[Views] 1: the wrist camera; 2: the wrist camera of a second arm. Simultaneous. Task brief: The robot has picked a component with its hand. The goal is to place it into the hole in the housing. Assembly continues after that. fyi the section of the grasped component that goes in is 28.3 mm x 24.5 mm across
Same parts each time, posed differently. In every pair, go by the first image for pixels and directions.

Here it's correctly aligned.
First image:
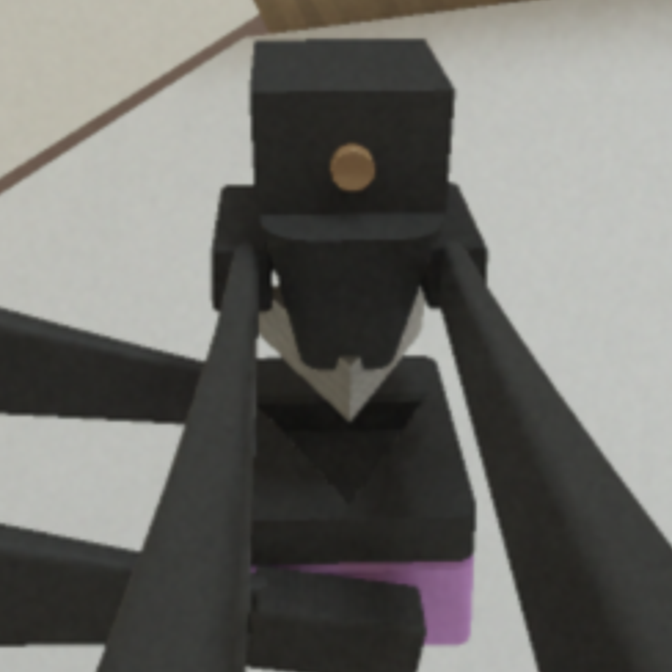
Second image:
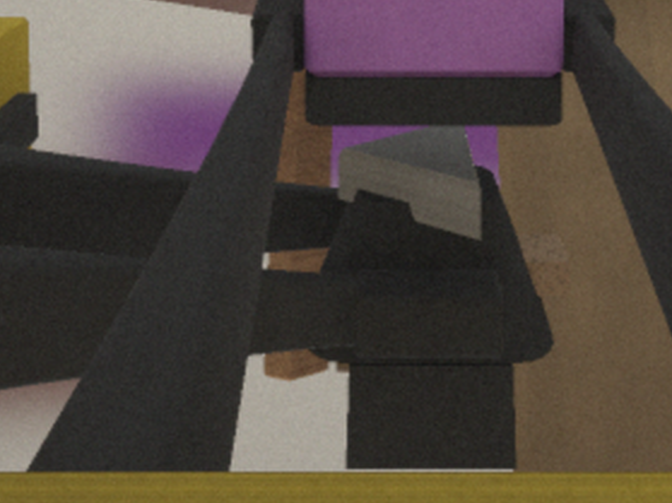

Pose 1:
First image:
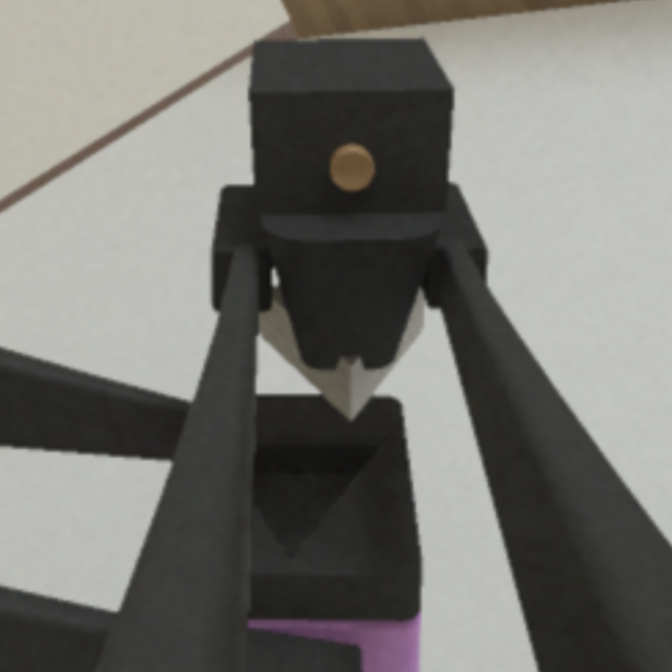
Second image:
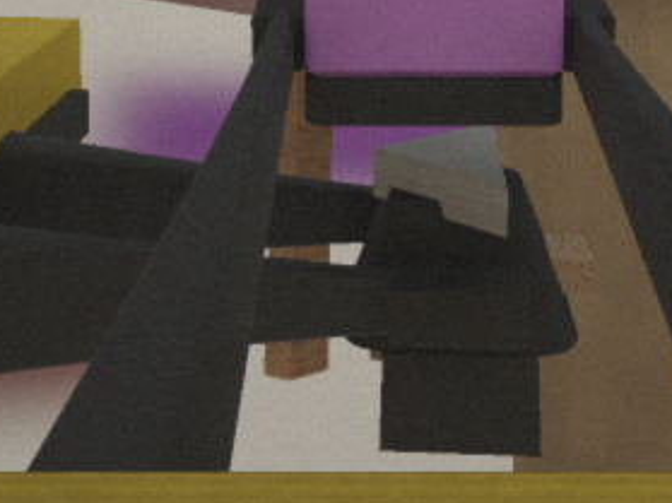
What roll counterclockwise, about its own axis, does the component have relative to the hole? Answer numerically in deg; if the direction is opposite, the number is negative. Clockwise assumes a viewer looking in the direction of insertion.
3
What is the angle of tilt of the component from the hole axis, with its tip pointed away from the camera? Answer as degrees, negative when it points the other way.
0
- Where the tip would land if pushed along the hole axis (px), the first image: (343, 447)
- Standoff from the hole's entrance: 16 mm

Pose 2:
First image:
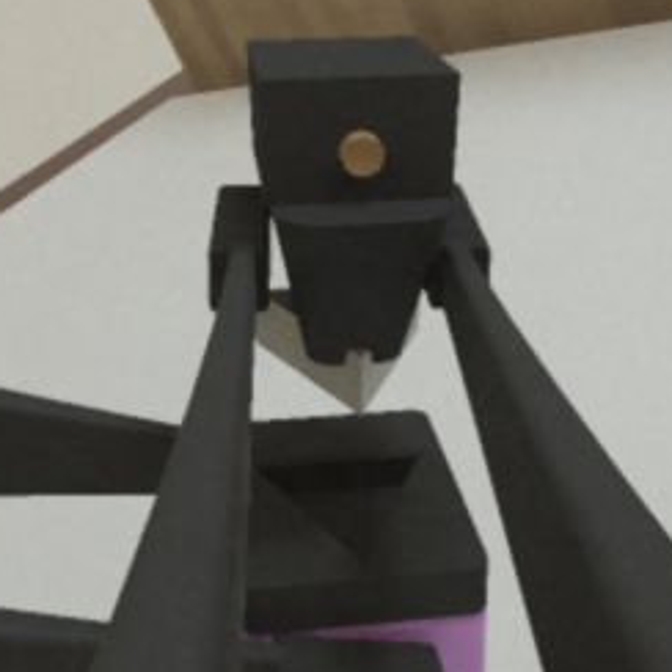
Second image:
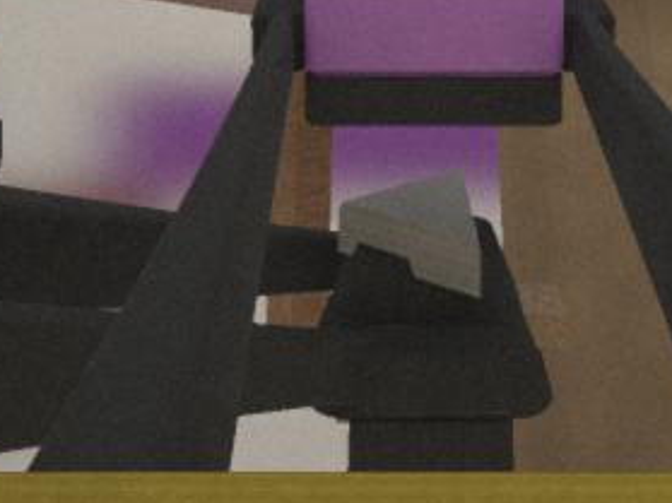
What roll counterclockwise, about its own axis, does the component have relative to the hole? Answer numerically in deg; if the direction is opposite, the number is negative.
0
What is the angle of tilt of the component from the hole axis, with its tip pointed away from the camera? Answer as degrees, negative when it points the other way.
0
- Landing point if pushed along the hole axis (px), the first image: (344, 486)
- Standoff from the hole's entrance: 22 mm

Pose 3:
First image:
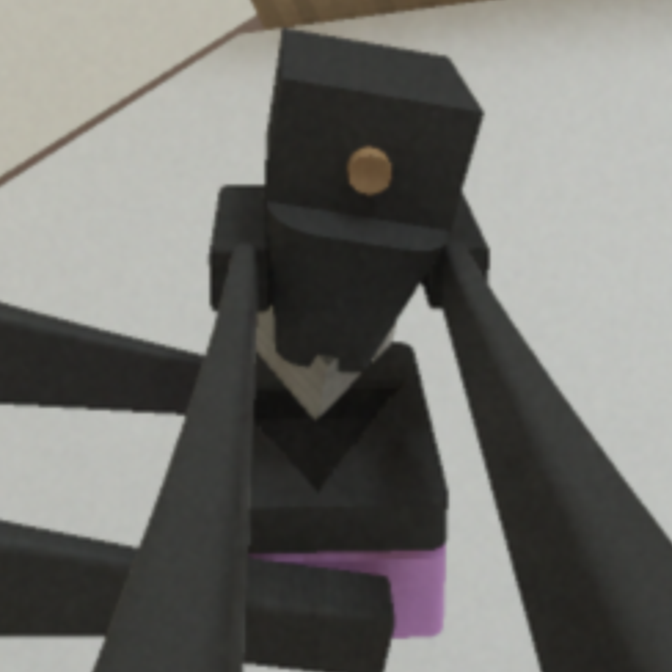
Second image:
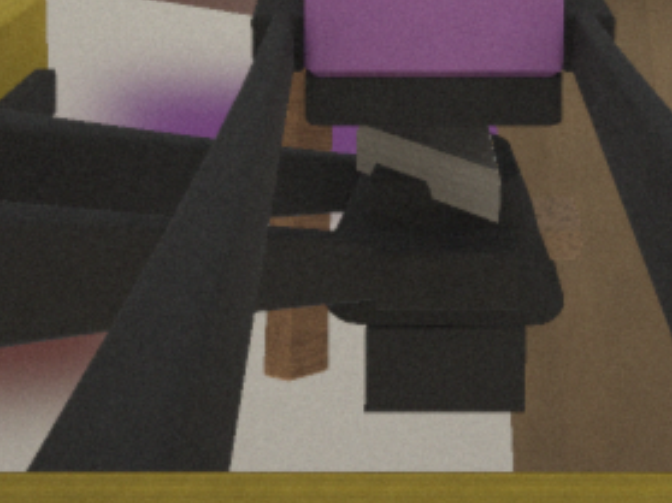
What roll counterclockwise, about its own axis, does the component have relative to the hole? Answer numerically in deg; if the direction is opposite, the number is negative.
0
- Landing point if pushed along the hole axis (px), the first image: (312, 401)
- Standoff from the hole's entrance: 8 mm
